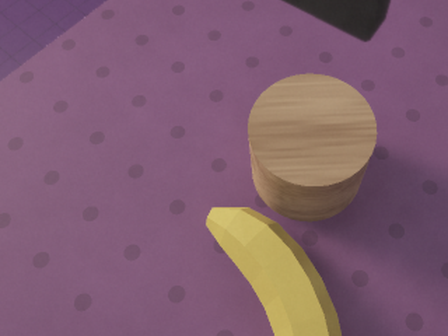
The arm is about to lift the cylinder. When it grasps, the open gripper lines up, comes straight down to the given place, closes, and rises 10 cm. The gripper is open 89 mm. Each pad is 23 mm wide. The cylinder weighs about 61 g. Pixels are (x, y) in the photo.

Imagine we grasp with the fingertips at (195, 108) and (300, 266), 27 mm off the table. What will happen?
A finger catches its edge, and pushes it aside.
